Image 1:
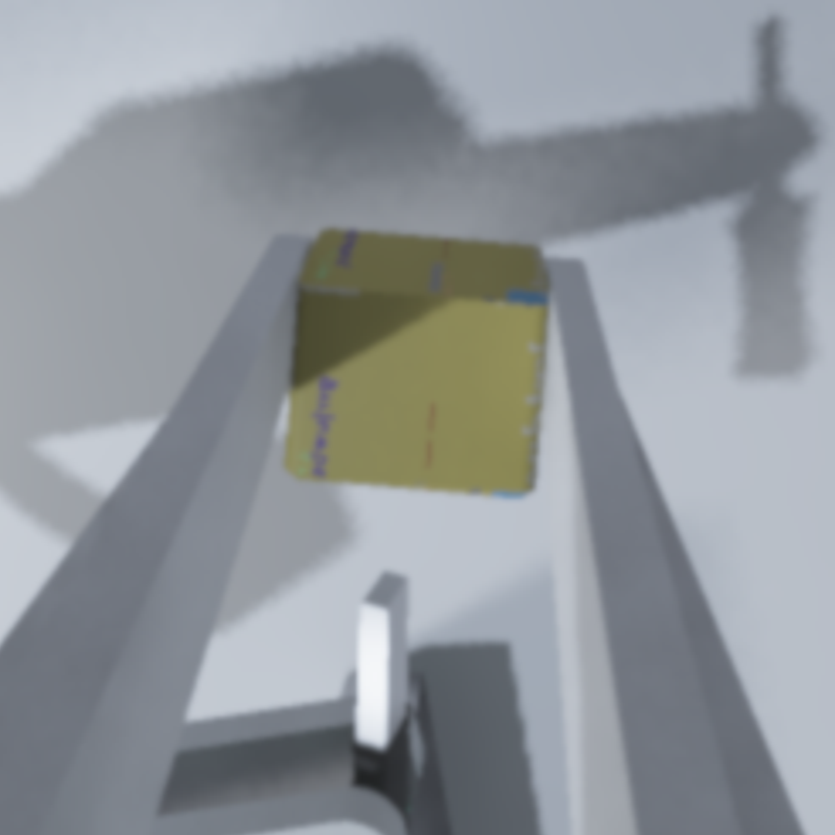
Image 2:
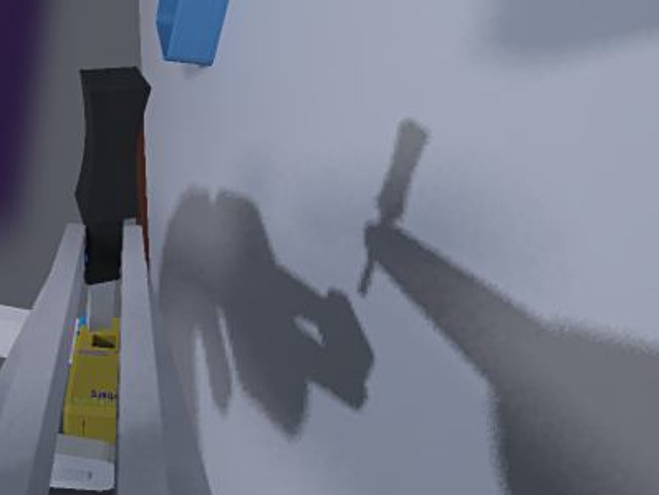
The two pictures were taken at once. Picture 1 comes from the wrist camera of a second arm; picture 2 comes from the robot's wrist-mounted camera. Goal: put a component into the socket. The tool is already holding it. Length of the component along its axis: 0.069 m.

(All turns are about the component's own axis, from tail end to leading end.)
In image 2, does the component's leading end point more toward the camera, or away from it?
away
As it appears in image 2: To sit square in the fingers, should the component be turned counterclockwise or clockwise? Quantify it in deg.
17 degrees clockwise
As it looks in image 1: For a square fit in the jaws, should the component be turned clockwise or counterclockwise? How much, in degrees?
17 degrees counterclockwise
